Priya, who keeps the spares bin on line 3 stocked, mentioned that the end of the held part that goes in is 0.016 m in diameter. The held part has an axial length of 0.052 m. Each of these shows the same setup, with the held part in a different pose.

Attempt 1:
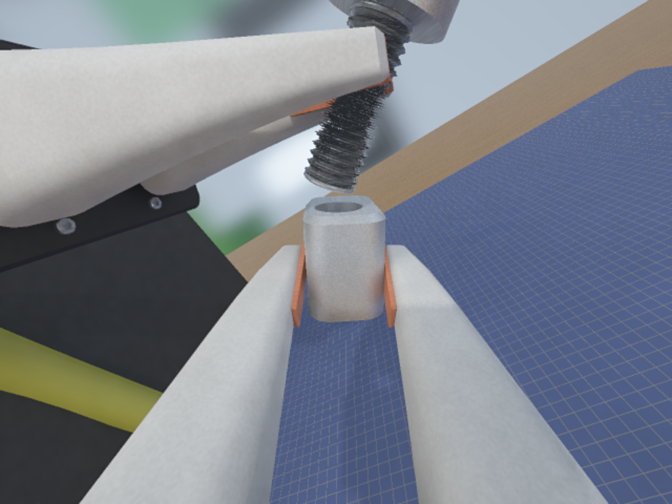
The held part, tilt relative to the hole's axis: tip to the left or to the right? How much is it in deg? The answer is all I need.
20° left
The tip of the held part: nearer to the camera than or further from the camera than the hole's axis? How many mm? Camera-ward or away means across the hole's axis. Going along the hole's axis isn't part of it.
11.5 mm nearer

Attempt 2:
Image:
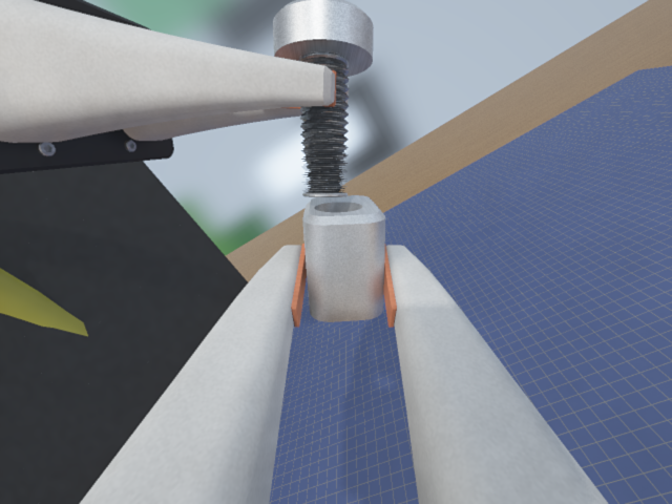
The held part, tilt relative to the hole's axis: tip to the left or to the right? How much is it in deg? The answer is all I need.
2° left
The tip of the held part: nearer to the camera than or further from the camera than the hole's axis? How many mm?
3.1 mm further

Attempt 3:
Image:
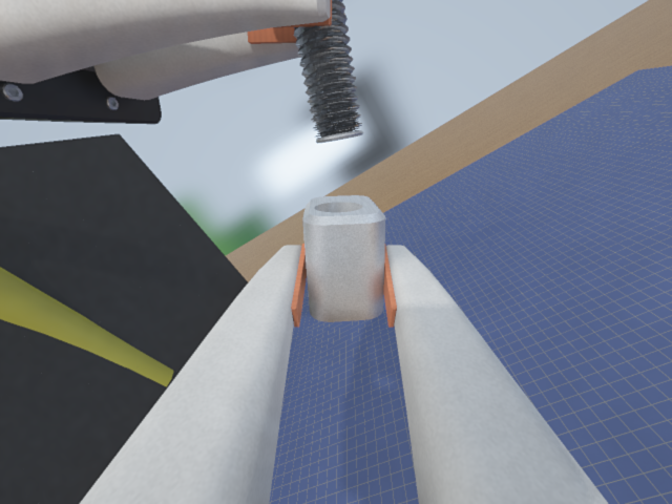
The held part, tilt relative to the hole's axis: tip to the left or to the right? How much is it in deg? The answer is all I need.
9° right
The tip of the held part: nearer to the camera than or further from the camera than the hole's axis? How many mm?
1.7 mm further

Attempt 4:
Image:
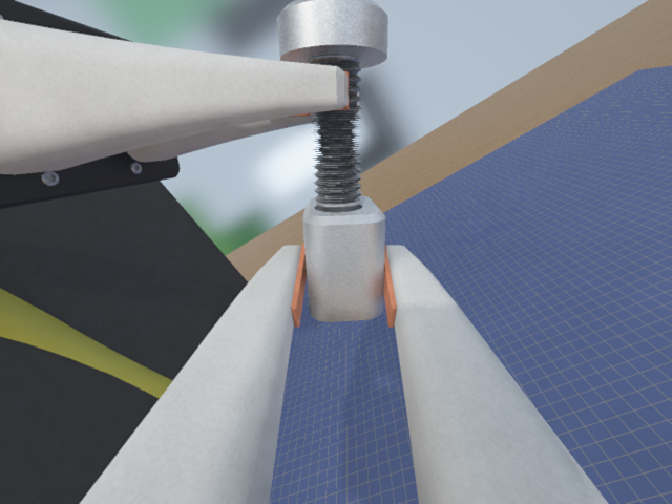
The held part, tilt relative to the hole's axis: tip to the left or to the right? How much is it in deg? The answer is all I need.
0°
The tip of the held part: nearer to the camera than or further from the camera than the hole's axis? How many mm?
0.0 mm

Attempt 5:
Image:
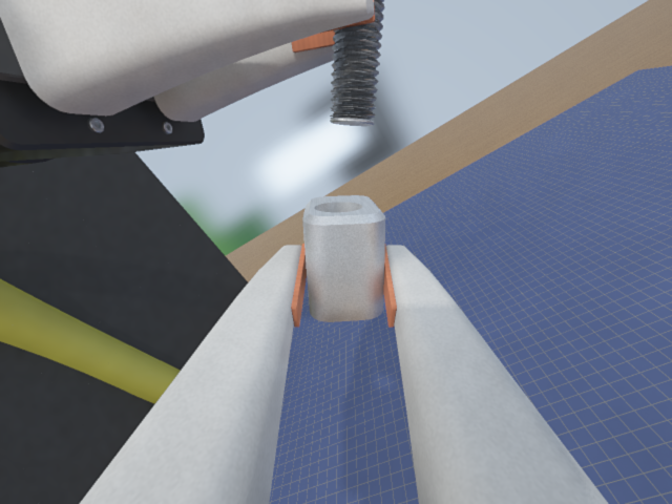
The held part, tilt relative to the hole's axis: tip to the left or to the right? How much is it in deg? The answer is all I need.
5° left
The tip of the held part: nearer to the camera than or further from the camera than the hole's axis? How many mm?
12.5 mm further

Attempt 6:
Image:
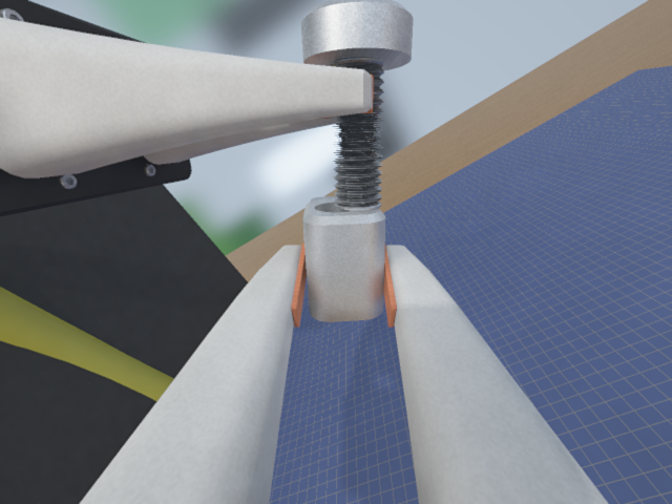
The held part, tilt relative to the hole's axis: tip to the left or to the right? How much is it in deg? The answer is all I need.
0°
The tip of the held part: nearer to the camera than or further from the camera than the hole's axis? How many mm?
0.9 mm nearer

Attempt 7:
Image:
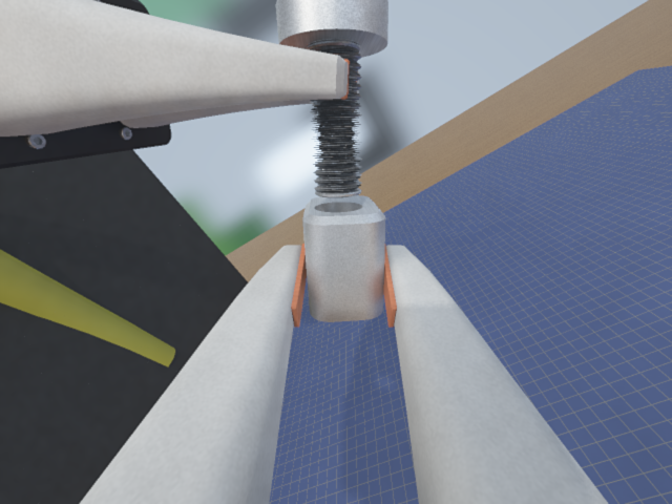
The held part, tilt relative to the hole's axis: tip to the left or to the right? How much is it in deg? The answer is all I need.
0°
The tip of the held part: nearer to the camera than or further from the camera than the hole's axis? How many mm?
0.0 mm
